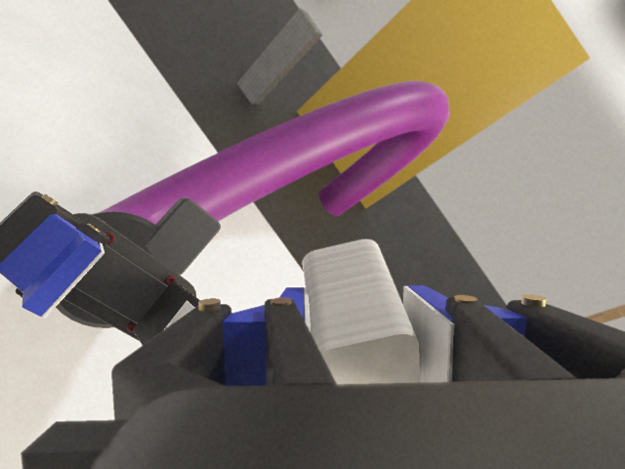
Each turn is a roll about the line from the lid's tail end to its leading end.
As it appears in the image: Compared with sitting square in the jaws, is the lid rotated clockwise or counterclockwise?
counterclockwise

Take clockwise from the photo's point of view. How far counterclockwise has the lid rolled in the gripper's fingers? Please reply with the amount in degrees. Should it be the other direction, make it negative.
13
